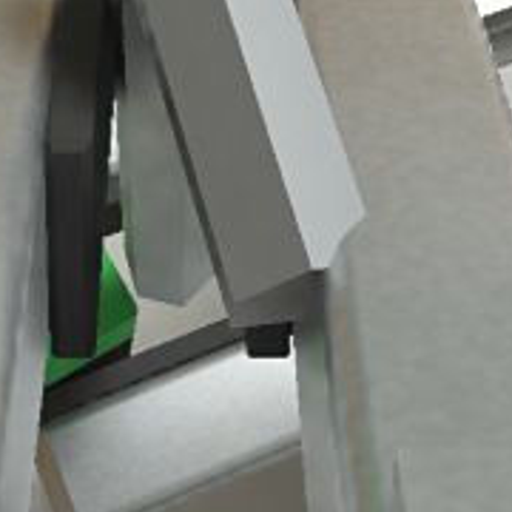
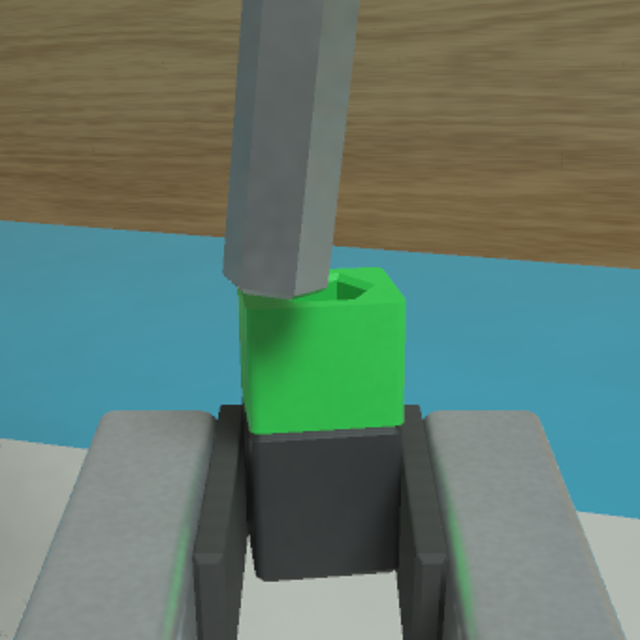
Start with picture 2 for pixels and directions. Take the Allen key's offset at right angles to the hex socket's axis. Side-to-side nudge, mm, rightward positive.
3 mm
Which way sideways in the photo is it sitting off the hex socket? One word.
left
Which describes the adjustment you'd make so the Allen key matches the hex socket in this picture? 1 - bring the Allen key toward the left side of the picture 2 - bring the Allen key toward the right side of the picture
2
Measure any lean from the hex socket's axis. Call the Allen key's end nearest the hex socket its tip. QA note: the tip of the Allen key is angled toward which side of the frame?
Left
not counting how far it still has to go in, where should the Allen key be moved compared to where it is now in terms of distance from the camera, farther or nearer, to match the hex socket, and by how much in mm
farther, 10 mm
